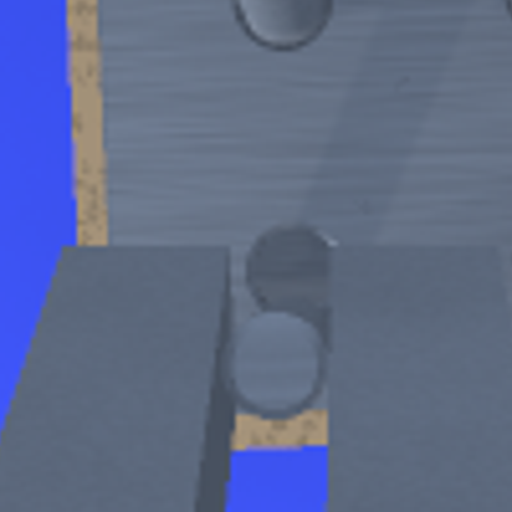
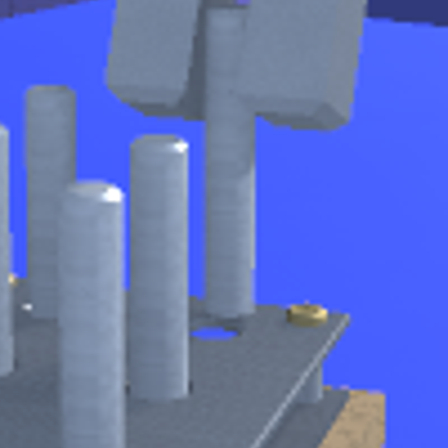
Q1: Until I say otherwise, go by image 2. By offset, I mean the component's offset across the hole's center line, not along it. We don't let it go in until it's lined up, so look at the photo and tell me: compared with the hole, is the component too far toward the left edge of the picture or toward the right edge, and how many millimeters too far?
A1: Toward the right edge, 2 mm
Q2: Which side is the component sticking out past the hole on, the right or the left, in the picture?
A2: right
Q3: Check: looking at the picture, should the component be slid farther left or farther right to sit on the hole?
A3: Farther left
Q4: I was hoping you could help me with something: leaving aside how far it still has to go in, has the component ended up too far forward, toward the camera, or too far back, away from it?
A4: back
